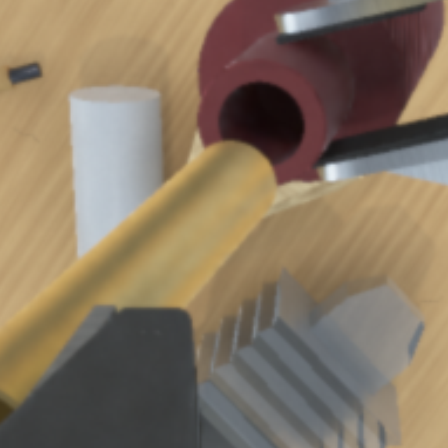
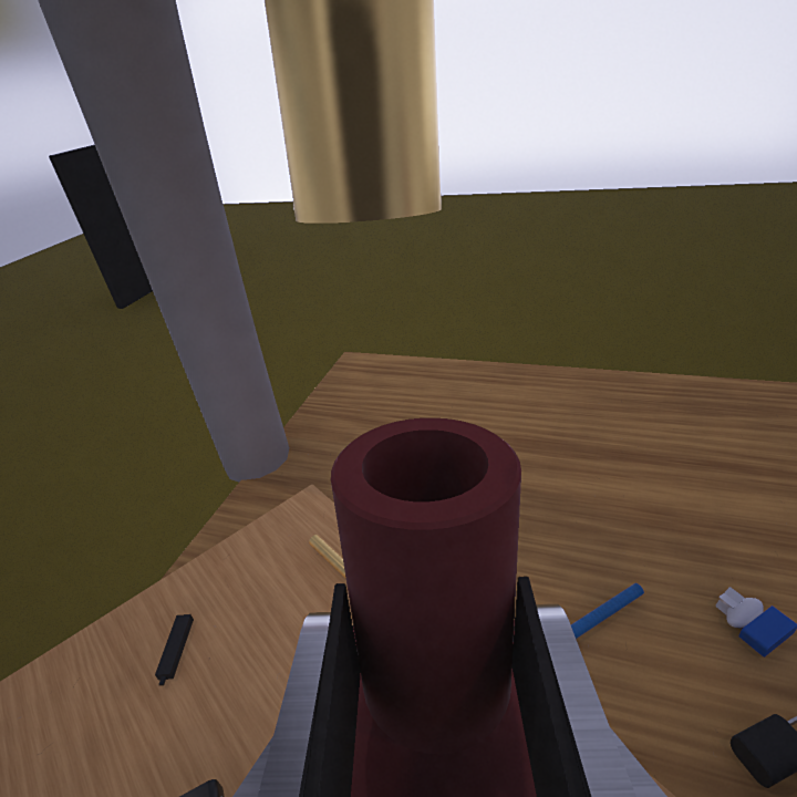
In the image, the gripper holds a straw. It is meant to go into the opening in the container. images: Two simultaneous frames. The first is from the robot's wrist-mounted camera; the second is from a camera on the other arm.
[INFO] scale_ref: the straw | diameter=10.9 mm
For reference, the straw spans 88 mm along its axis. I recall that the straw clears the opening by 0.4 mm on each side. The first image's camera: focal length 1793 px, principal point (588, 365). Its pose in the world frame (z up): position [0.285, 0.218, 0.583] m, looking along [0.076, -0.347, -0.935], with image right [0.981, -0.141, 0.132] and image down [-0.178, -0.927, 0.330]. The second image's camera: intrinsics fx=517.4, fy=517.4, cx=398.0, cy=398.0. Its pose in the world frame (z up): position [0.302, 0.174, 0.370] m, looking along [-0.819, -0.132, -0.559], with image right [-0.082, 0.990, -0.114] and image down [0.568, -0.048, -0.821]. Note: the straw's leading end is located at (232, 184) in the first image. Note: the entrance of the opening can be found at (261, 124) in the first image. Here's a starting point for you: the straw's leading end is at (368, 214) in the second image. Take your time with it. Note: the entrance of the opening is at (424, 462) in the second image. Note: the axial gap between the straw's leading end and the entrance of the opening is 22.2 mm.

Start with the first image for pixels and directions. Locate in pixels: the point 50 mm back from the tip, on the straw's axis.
(114, 303)
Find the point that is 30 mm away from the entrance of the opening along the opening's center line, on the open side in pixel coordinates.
(218, 171)
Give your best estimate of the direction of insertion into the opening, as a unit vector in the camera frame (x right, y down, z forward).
[0.00, -0.32, 0.95]
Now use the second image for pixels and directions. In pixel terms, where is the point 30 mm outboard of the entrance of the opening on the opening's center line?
(404, 90)
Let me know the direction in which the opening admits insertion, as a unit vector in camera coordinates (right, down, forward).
[0.07, 0.89, 0.45]
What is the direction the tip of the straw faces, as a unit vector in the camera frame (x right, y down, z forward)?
[0.07, 0.91, 0.41]
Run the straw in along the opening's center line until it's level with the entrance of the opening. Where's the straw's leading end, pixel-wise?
(390, 459)
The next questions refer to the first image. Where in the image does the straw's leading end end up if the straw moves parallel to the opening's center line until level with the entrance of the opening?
(263, 148)
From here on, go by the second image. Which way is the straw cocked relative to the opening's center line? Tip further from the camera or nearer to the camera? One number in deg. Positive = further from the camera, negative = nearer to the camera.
-3
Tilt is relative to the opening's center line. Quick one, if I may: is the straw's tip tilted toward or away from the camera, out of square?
Toward
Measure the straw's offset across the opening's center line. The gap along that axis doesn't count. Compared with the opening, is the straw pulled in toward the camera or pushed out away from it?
Pushed out
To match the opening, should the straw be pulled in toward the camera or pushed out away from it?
Pulled in
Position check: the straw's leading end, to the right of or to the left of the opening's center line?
left
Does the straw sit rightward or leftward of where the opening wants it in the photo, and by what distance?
Leftward, 3 mm
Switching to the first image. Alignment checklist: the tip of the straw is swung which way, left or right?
right
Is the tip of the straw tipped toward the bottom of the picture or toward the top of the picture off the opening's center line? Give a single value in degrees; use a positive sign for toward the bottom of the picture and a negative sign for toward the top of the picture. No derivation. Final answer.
-1
